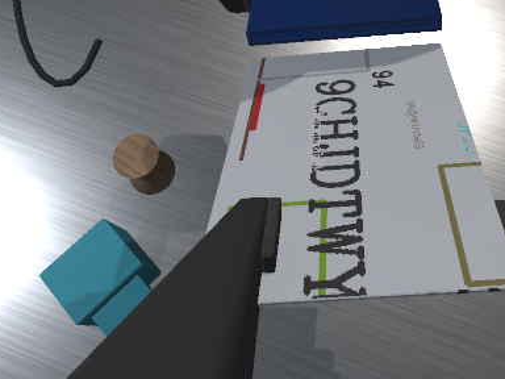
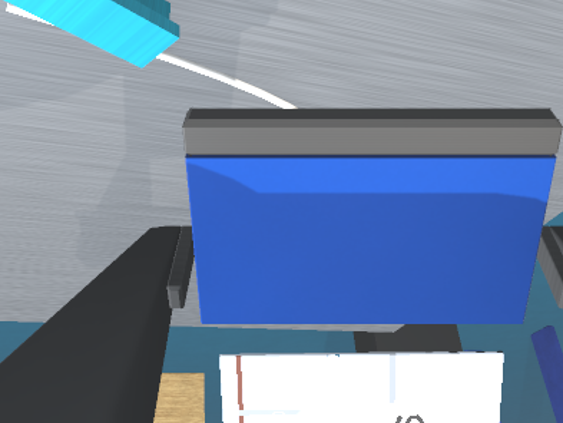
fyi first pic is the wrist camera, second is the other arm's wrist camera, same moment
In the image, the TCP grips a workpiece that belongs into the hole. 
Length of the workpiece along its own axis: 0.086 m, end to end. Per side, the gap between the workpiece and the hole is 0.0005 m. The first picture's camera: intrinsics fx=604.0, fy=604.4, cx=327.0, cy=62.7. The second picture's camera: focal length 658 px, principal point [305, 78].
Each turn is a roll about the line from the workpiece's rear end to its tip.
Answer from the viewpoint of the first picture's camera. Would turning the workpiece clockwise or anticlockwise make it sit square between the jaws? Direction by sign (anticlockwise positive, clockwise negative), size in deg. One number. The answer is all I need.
-6

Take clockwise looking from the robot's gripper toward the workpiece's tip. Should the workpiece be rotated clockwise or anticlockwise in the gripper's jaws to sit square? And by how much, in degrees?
6 deg clockwise
